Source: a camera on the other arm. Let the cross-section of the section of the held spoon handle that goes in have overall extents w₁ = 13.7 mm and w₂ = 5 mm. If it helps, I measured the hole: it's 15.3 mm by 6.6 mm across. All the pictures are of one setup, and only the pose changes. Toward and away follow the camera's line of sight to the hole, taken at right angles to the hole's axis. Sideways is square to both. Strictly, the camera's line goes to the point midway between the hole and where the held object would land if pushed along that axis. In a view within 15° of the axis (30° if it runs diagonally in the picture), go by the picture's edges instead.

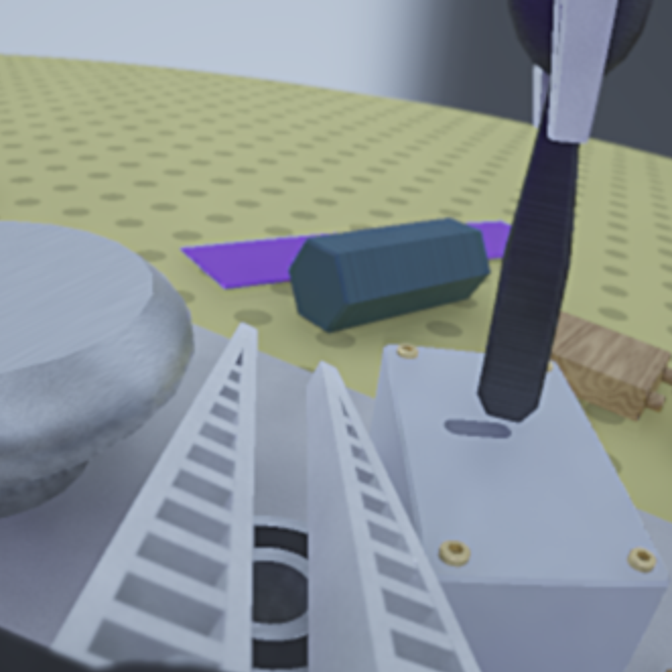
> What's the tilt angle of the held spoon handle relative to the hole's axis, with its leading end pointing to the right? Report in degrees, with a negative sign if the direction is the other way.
1.5
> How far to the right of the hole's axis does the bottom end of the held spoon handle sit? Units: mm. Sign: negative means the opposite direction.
5
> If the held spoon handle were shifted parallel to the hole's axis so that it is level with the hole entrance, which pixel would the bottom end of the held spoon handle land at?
[499, 432]
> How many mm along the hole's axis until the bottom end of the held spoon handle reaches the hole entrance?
4 mm

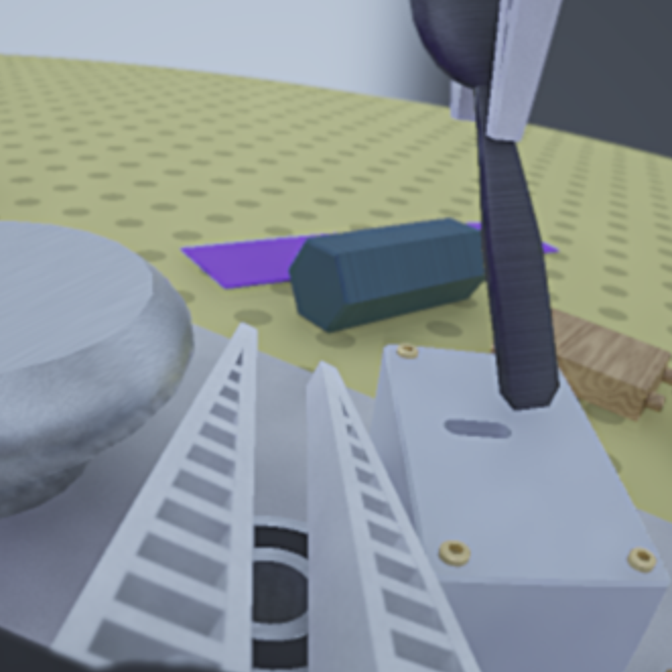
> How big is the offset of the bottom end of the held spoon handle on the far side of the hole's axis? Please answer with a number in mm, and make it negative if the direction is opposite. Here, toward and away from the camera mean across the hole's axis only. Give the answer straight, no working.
4
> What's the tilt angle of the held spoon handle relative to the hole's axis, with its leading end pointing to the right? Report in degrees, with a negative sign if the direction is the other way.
20.6
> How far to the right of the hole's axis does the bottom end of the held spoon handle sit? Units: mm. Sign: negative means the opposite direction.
10
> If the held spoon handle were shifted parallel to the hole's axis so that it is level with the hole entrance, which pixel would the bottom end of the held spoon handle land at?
[525, 431]
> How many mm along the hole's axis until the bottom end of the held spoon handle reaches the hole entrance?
6 mm

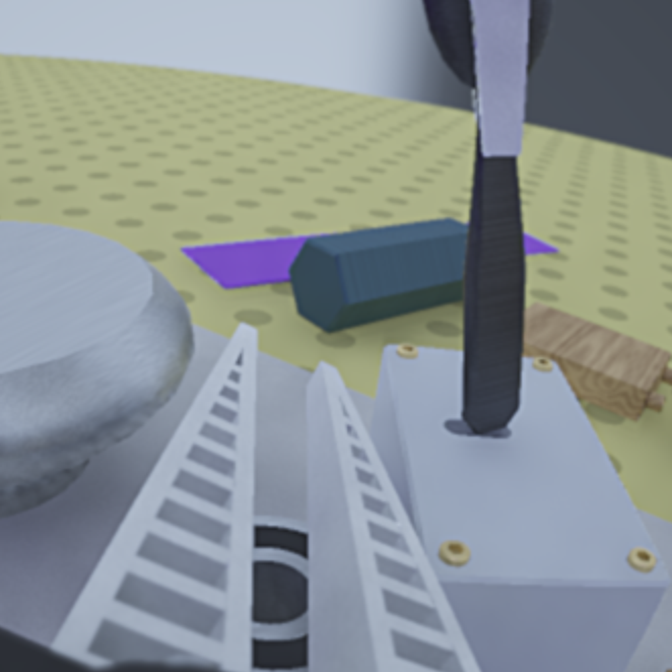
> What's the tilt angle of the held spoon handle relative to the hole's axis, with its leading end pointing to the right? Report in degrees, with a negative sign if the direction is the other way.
9.9
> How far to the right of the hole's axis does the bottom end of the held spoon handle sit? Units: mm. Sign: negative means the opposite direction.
2
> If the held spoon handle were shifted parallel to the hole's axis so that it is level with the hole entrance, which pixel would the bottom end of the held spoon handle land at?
[489, 431]
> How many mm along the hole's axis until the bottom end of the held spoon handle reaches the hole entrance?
1 mm

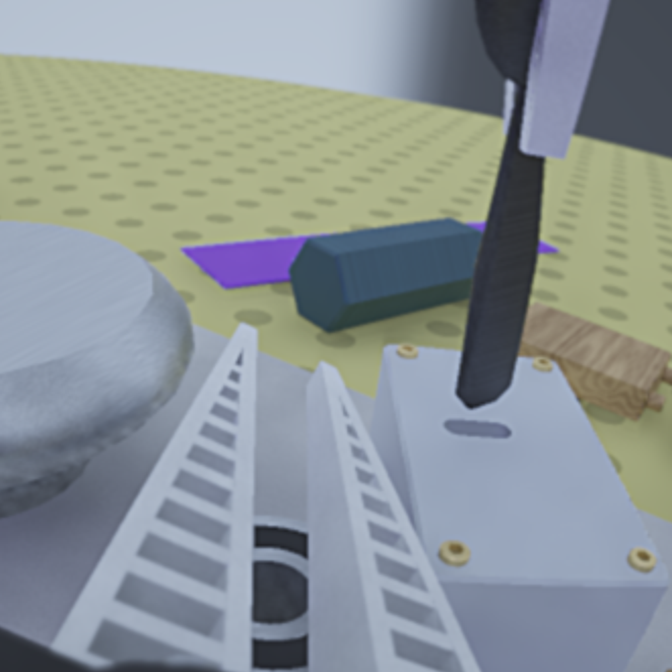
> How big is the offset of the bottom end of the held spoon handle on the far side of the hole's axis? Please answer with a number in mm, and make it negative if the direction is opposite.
2
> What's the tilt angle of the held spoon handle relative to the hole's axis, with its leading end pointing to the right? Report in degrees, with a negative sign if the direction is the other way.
1.6
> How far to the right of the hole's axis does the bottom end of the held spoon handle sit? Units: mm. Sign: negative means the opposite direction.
-1
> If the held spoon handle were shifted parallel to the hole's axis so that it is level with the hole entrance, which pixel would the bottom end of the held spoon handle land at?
[475, 423]
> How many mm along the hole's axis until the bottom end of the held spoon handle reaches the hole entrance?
6 mm

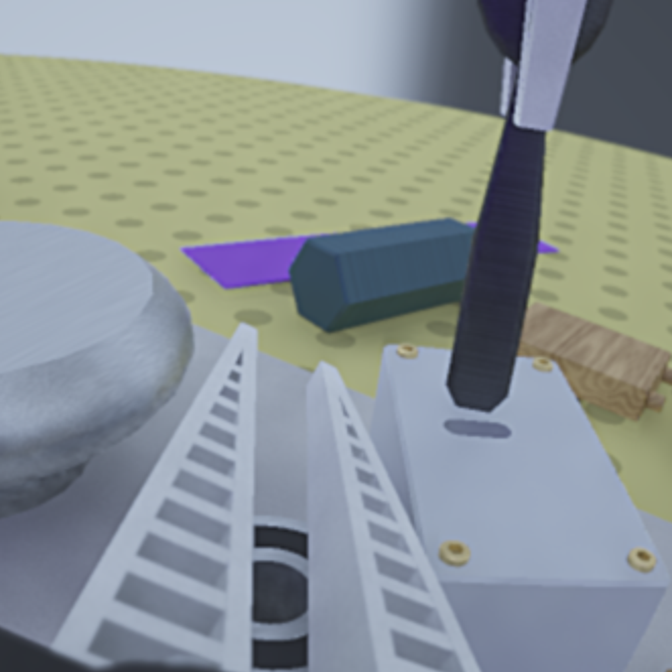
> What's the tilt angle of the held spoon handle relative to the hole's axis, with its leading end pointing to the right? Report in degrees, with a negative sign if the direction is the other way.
1.2
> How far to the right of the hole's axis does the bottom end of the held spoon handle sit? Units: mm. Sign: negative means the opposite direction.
-2
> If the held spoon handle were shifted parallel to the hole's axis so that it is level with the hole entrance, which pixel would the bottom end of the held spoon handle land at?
[468, 426]
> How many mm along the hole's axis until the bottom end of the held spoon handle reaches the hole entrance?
5 mm

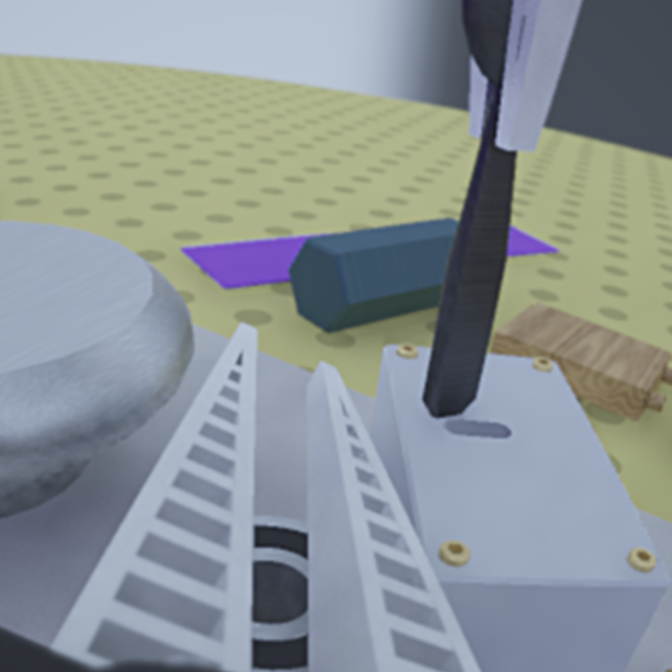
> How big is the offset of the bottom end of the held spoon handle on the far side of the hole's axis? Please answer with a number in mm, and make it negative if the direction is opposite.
3
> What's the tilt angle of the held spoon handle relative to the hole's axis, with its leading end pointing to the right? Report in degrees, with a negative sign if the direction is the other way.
0.0
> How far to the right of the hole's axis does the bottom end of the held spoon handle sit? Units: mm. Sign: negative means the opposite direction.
-7
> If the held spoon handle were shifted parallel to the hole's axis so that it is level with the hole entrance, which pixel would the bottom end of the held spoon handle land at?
[446, 414]
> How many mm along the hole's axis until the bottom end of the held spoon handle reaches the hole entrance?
0 mm

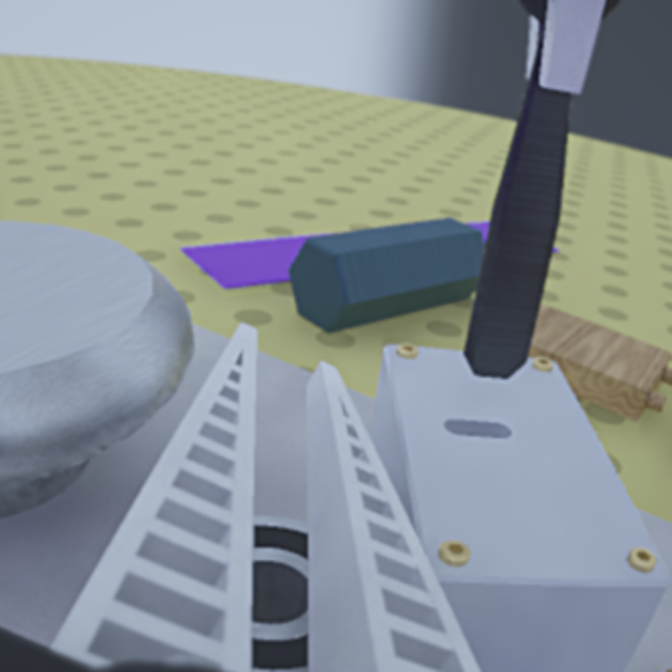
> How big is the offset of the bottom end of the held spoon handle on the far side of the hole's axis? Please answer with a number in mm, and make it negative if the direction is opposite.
0
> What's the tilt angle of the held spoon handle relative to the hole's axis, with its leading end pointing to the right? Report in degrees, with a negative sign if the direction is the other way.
0.0
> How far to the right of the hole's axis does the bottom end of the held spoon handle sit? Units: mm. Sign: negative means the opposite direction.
0
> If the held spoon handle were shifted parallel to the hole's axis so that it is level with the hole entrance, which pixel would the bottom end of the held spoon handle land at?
[478, 428]
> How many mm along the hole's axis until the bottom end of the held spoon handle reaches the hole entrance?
13 mm

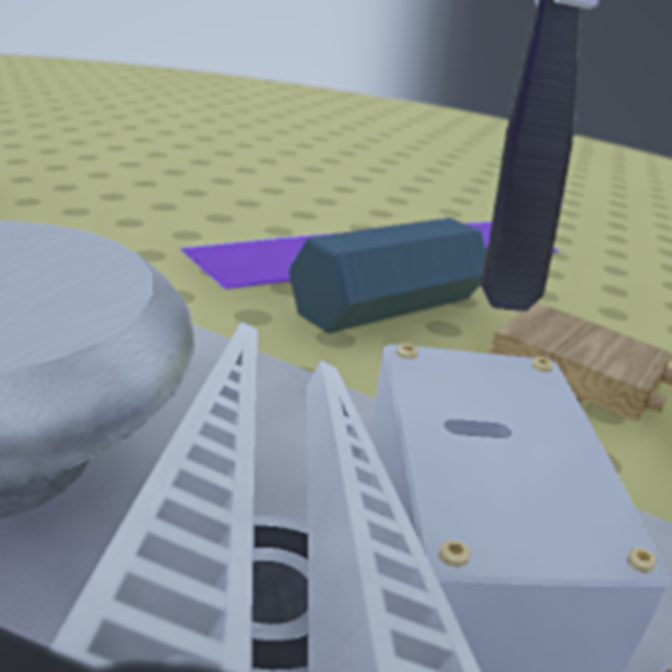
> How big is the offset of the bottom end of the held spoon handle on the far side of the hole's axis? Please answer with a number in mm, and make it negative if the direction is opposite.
4
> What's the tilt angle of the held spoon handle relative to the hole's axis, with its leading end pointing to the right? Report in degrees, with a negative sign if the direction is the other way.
1.3
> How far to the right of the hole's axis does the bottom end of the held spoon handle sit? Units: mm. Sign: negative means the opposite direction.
1
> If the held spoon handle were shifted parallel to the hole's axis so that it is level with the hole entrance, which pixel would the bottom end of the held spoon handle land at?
[482, 419]
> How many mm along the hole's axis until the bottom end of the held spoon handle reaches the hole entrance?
27 mm
